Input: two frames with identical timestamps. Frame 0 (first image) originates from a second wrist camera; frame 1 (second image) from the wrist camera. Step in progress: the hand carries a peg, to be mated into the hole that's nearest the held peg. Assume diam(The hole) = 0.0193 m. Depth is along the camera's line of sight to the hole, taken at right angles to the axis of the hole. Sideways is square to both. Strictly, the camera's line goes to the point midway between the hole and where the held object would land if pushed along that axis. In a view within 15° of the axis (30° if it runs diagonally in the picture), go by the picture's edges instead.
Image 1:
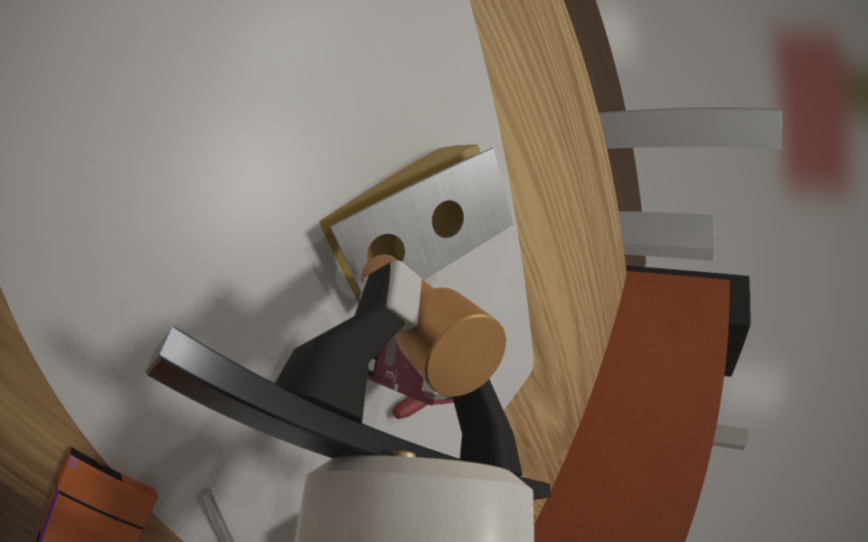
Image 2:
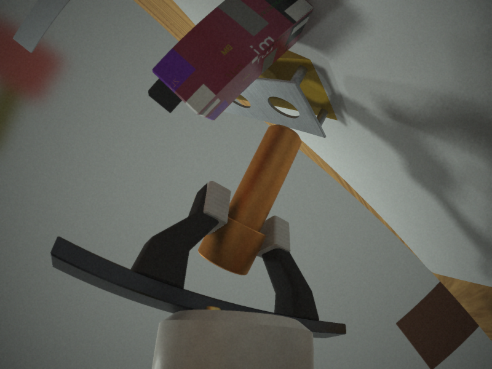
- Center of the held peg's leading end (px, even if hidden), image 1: (380, 274)
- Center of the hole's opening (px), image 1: (386, 254)
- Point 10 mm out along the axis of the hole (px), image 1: (395, 259)
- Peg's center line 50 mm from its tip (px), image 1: (434, 326)
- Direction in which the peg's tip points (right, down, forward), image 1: [-0.46, -0.32, 0.83]
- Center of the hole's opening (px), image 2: (283, 107)
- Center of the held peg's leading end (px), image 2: (286, 132)
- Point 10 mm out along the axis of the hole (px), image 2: (274, 122)
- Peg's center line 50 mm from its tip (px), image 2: (241, 224)
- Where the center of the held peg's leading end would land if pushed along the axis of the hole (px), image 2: (298, 110)
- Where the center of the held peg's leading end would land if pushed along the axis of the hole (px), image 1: (368, 265)
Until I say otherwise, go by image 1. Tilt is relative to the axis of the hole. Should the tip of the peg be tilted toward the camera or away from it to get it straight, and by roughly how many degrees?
Toward the camera, 2°
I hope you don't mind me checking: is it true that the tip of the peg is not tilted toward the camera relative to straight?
Yes
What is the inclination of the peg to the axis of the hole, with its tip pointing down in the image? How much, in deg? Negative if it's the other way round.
-4
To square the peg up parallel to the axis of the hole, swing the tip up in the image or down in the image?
Down
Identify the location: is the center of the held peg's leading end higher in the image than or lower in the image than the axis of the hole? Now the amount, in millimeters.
Lower, 8.9 mm
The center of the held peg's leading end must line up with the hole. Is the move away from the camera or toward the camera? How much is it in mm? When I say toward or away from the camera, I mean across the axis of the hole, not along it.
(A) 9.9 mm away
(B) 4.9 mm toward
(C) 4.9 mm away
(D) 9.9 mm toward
C
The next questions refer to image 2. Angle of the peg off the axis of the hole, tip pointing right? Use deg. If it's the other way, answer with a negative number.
-3
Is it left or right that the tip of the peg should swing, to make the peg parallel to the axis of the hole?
Right
